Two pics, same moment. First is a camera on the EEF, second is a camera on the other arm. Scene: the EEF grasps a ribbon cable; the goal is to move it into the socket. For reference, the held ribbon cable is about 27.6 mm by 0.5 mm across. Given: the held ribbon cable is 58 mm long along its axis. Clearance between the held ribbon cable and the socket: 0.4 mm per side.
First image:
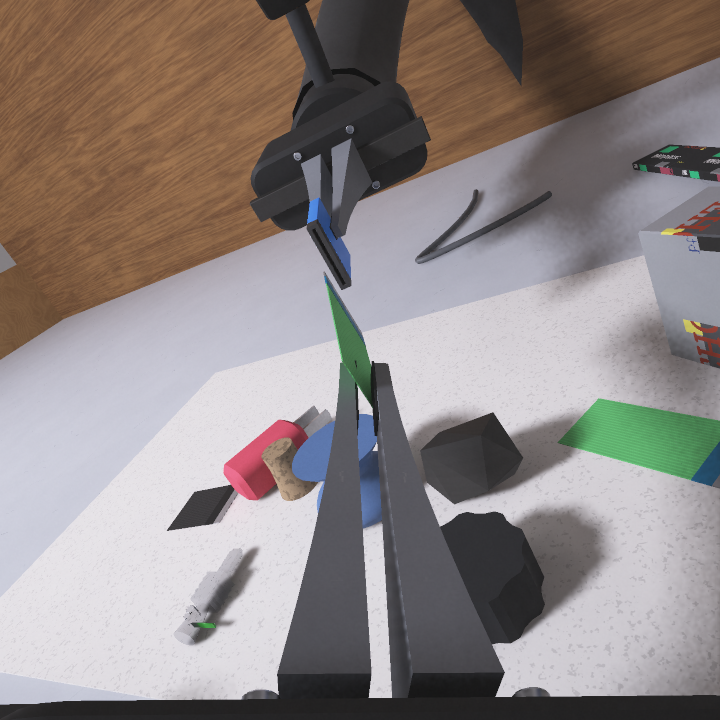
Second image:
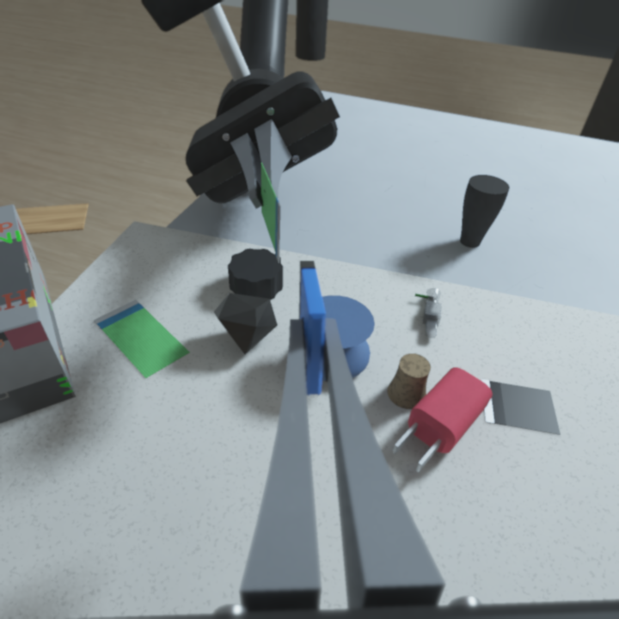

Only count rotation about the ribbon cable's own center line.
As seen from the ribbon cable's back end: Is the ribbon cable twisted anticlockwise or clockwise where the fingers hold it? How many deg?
Anticlockwise, 30°
